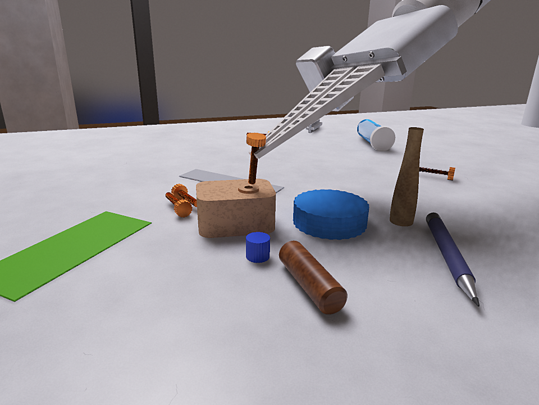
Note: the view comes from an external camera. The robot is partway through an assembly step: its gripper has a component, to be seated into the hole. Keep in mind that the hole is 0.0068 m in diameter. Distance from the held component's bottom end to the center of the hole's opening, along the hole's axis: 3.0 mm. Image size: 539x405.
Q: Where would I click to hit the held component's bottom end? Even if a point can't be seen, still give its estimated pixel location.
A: [251, 182]
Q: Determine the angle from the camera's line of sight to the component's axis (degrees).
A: 63
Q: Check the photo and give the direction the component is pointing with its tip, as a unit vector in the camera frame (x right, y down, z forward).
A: [-0.11, 0.86, 0.50]
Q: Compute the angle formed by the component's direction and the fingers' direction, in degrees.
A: 59
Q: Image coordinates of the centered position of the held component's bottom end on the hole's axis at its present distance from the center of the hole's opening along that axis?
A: [248, 183]
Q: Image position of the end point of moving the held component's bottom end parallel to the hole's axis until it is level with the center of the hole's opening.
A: [251, 186]
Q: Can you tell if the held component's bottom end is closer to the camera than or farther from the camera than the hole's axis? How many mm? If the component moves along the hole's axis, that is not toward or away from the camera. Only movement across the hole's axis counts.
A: Can't tell exactly from this view: probably between 4.0 mm closer and 6.0 mm farther. A closer look or another angle would help.
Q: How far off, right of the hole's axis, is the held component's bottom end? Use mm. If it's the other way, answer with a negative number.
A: 2.5
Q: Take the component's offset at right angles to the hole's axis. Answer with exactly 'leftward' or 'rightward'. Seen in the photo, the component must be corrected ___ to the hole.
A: leftward
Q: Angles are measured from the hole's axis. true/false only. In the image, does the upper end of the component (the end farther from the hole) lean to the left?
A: false
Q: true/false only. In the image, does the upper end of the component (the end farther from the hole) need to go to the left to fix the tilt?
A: true
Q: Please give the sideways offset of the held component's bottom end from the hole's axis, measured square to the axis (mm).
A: 3.0
